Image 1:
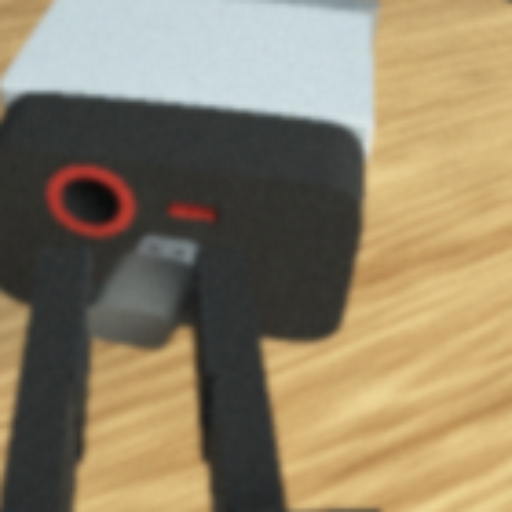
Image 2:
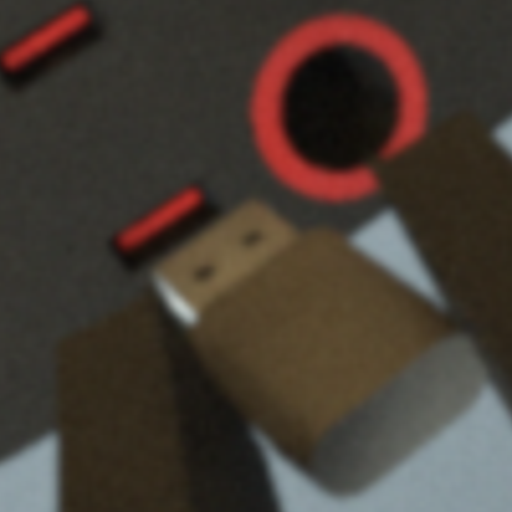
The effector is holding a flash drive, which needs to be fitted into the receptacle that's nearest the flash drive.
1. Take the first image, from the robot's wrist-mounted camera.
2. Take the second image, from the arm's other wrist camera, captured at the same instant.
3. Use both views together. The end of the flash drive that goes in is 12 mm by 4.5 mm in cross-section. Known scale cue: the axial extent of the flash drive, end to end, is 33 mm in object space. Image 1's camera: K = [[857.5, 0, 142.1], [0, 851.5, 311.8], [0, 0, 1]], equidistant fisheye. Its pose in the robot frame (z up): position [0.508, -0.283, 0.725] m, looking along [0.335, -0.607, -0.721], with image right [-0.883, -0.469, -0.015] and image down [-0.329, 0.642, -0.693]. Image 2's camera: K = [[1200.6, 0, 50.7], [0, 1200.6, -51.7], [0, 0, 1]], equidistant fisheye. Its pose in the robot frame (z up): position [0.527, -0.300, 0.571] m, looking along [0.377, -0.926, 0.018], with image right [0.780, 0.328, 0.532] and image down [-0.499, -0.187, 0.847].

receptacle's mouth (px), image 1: [191, 213]
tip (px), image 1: [172, 248]
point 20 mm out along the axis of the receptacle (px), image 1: [175, 274]
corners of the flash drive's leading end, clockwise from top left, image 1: [145, 234], [201, 243], [199, 263], [144, 253]
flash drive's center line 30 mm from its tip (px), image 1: [132, 318]
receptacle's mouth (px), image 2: [165, 226]
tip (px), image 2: [212, 250]
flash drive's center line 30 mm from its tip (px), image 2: [378, 397]
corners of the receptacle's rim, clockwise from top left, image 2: [105, 240], [202, 176], [225, 213], [128, 276]
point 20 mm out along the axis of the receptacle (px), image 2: [208, 268]
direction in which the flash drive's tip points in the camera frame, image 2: [-0.30, -0.15, 0.94]
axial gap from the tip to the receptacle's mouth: 13 mm
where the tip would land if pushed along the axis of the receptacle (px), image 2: [184, 224]
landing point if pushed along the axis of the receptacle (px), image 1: [183, 209]
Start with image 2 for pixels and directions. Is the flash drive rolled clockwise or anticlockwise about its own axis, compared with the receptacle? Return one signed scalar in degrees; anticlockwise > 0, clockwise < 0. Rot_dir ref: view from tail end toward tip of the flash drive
0
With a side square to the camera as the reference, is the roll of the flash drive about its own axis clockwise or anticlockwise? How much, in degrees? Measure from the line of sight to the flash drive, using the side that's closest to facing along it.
clockwise, 15°
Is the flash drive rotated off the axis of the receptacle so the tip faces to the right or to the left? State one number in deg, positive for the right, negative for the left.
-12
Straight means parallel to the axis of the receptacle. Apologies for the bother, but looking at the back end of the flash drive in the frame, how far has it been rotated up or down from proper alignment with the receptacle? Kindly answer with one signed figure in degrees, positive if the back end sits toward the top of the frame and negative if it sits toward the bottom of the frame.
-11°
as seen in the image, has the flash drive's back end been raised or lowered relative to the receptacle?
it's been lowered.
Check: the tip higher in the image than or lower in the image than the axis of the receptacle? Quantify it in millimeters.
0 mm
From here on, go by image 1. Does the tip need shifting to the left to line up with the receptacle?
no
